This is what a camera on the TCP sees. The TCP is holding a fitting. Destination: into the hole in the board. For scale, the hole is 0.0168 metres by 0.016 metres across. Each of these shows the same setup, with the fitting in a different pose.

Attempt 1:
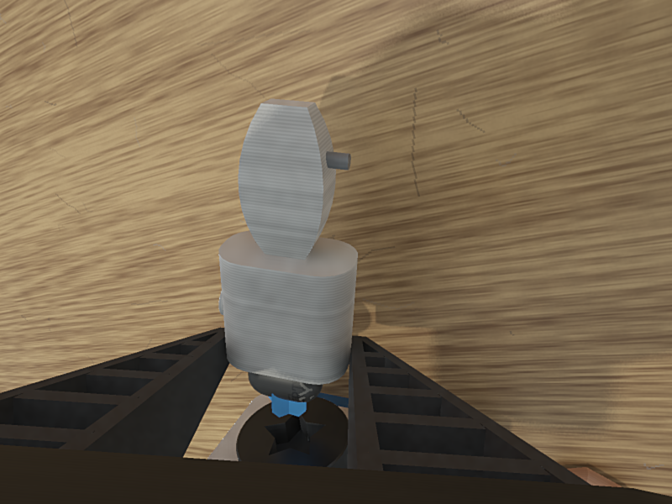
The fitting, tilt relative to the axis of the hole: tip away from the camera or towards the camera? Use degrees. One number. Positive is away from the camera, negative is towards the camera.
5
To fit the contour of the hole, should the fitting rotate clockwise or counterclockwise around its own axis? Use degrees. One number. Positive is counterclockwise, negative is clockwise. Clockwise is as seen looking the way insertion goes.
-9
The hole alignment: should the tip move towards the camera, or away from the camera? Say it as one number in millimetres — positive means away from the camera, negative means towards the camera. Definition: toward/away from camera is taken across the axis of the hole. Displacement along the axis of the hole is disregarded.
-2.2

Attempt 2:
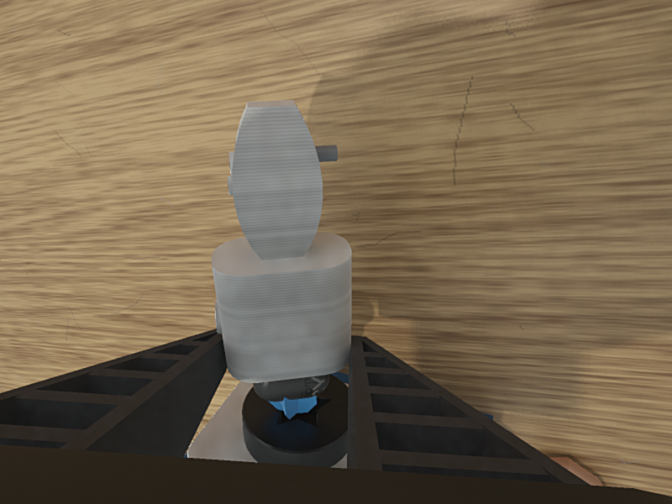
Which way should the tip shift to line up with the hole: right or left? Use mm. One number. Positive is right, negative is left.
1.7
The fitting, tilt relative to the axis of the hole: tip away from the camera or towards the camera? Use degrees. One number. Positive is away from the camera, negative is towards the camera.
0
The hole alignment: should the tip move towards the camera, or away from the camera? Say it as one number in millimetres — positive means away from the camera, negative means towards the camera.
1.0

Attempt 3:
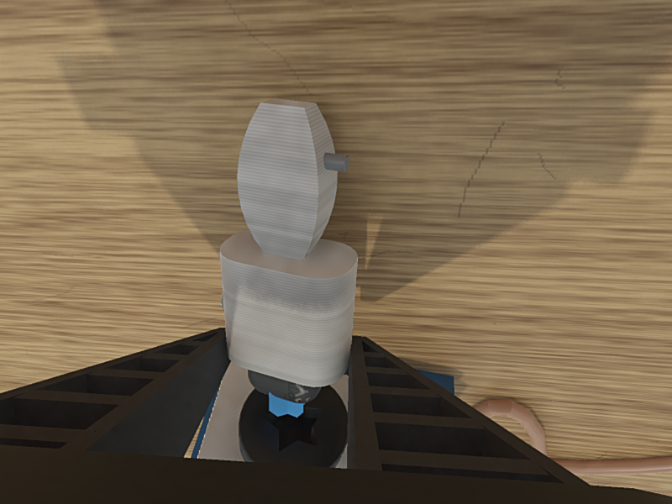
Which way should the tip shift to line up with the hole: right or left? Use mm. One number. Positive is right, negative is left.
2.4
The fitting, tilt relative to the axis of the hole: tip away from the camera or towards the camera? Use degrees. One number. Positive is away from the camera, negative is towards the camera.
-20
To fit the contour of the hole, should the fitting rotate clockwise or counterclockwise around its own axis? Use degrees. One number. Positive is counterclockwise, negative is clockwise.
14
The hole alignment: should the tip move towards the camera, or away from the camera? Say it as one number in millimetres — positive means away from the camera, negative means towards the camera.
-0.8

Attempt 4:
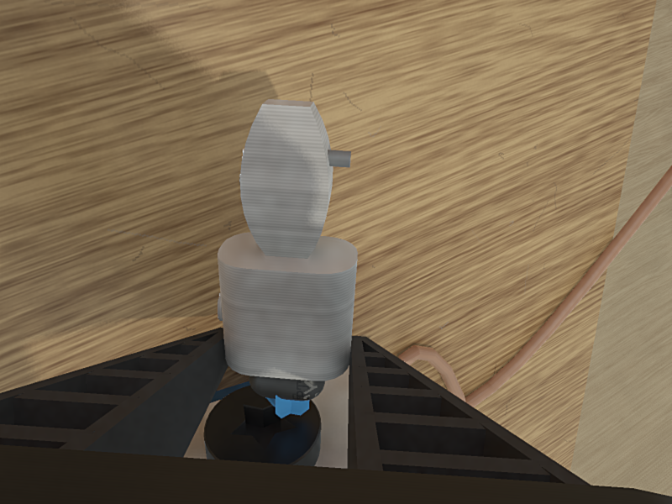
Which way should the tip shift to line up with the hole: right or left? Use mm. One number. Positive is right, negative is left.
-6.7
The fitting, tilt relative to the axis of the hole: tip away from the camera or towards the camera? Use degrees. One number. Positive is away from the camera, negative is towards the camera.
0
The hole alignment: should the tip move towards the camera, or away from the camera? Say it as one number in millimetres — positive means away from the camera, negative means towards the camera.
-1.4

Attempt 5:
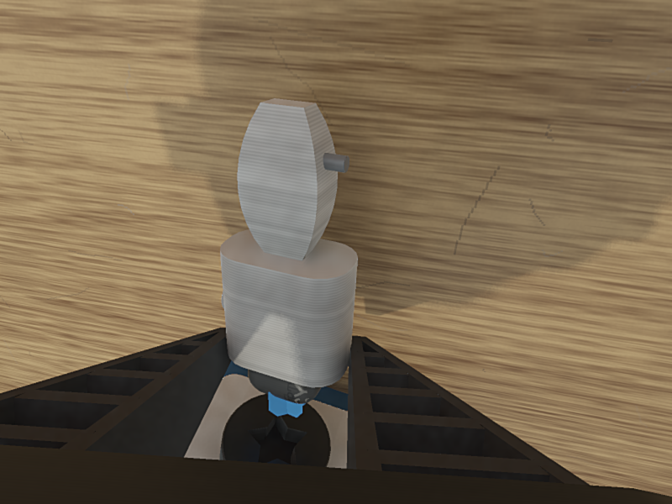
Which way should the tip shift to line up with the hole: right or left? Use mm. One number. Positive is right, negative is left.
-0.4
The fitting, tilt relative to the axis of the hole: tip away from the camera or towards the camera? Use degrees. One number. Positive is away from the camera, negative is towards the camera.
-12
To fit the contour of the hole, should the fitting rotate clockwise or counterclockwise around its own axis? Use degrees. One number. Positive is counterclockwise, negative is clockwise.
9
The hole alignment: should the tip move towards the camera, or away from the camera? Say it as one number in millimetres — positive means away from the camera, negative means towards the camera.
-2.7

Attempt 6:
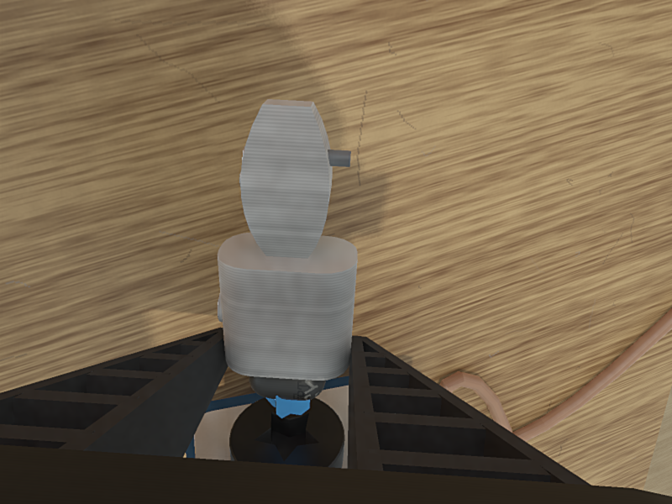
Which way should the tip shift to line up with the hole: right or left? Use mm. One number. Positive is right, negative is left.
-0.3
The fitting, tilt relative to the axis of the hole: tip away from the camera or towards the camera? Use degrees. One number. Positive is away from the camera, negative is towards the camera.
0
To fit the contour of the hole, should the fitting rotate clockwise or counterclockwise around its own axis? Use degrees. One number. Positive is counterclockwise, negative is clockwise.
20
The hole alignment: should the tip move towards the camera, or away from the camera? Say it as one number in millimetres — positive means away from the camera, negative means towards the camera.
-2.5

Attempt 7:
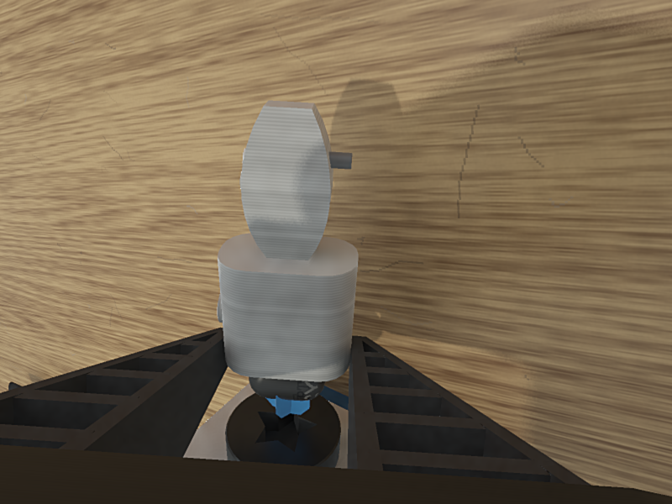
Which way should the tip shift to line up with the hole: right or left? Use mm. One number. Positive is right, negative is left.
-1.3
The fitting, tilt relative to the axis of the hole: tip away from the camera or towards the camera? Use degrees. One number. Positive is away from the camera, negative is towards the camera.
1
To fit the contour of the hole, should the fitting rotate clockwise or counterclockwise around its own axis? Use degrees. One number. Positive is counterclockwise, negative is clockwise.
-28
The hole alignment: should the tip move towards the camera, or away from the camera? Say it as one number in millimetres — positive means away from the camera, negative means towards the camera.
-1.9

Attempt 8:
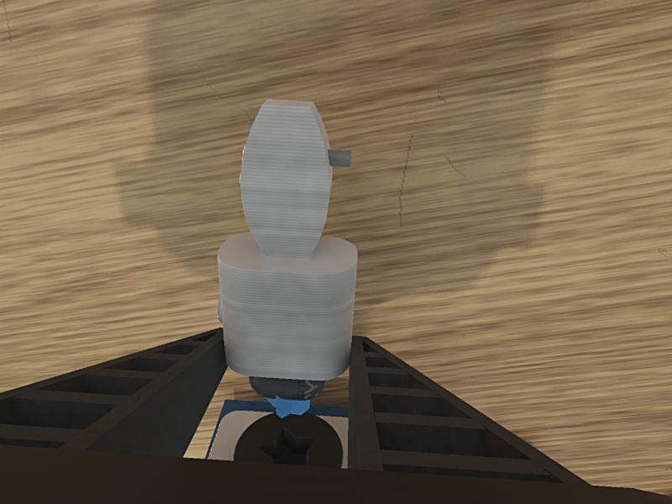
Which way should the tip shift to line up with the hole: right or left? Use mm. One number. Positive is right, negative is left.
0.0
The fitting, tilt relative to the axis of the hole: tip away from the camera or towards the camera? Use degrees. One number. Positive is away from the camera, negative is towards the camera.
0
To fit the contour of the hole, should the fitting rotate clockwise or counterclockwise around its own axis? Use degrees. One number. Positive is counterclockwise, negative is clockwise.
0
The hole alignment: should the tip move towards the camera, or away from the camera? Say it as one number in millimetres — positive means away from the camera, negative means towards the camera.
0.0
